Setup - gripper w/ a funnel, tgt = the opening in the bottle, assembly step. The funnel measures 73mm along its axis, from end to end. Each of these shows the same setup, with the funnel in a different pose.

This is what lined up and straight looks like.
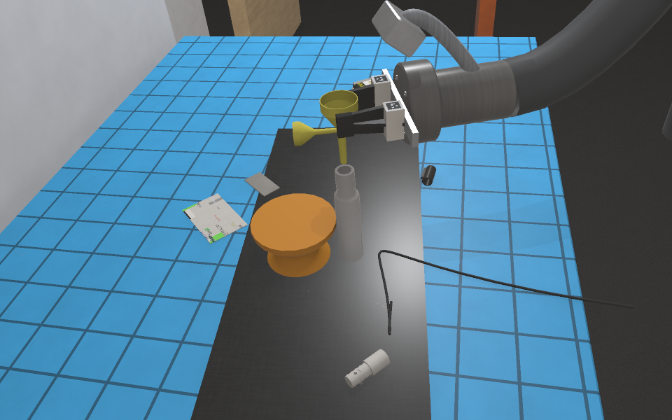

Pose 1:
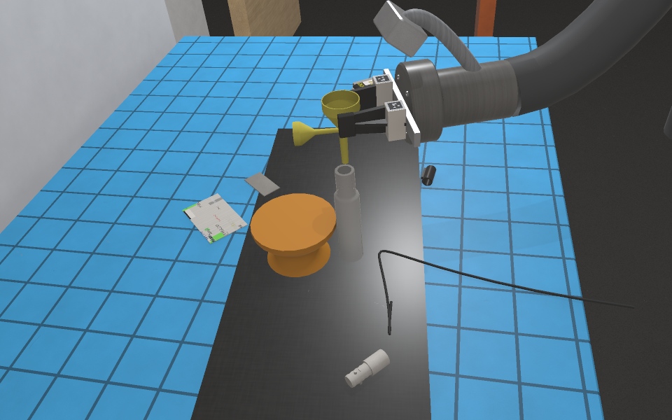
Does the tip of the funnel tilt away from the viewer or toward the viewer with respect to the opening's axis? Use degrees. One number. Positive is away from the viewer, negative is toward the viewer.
0
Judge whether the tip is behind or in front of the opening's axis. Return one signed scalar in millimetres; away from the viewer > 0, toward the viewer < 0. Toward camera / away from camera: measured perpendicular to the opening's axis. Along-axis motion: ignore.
0.2
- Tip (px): (345, 162)

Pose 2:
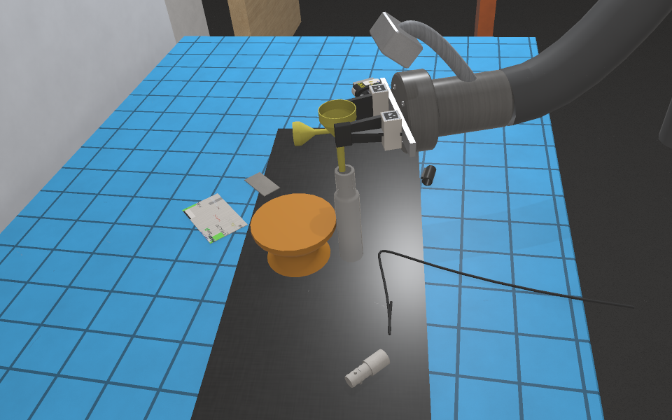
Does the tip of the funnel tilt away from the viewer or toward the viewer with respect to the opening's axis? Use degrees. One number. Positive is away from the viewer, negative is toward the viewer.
0
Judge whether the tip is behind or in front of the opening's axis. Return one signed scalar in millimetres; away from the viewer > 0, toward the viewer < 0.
-0.6
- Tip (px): (342, 170)

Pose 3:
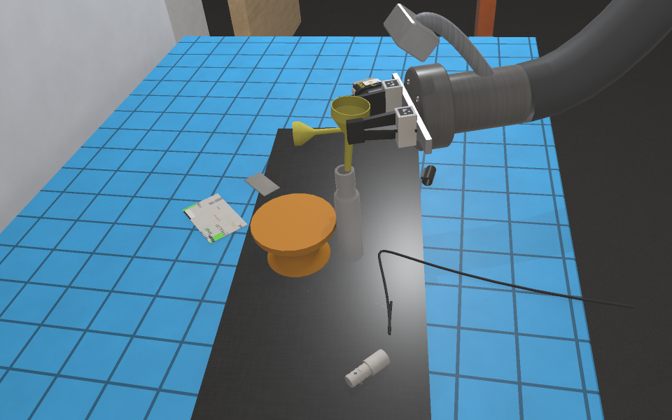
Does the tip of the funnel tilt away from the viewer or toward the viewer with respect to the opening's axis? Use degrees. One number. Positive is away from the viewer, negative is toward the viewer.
0
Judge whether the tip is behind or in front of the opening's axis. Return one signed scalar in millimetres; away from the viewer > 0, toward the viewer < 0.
-15.4
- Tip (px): (347, 169)

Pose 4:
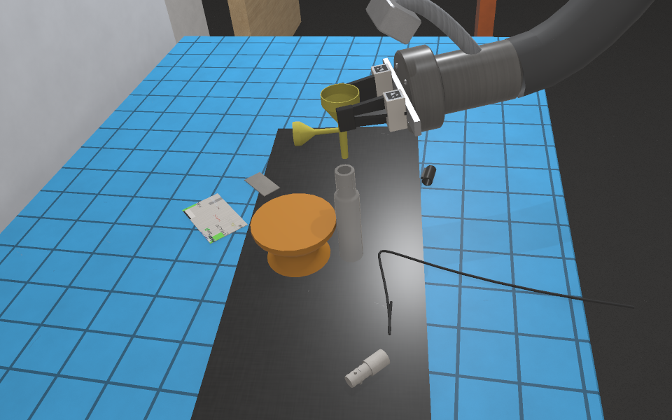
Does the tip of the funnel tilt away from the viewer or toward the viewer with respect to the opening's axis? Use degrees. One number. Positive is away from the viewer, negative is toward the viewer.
0
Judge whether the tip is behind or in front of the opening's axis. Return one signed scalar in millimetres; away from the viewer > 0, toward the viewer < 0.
-3.3
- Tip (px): (344, 157)

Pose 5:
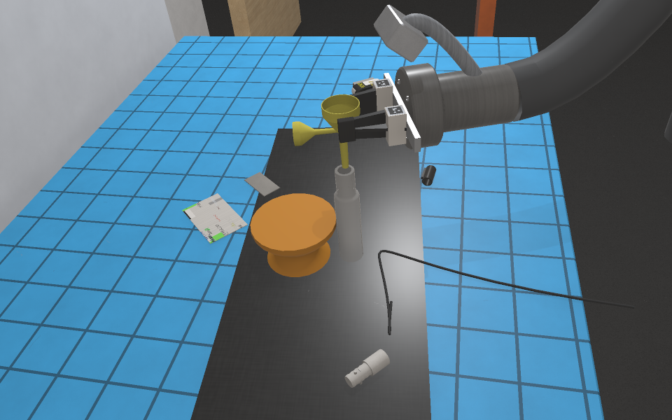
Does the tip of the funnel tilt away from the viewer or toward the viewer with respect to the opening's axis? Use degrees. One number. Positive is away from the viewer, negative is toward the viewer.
0
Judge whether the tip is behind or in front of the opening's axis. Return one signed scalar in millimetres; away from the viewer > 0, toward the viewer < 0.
-5.0
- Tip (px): (345, 166)

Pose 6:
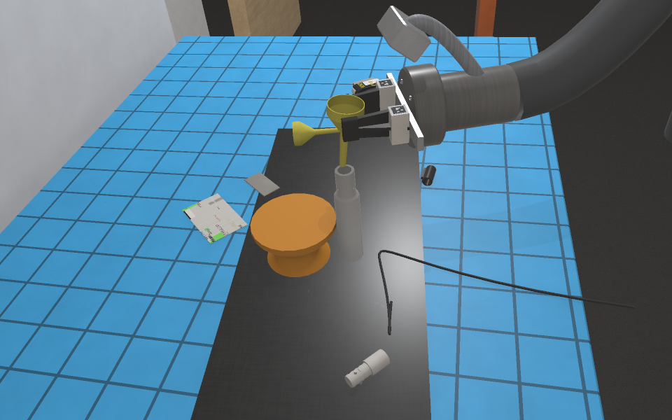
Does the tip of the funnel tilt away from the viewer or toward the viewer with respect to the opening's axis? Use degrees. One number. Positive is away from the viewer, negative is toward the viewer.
2
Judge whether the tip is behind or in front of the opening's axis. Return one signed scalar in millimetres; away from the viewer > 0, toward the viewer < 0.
3.5
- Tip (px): (342, 164)

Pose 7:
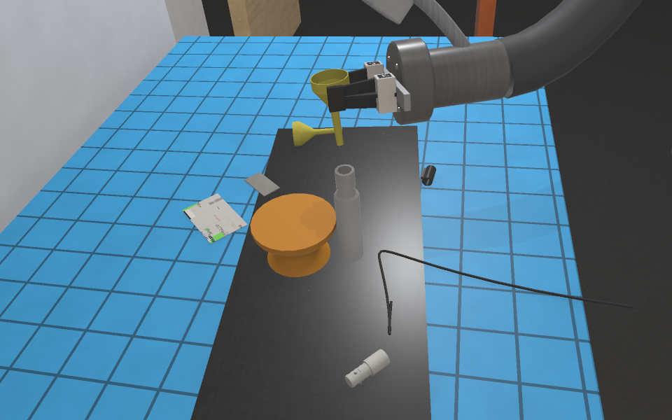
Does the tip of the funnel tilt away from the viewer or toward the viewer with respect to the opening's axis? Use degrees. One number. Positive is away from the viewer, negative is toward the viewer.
-5
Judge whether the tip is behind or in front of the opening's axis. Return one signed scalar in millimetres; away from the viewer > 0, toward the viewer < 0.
5.1
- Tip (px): (340, 144)
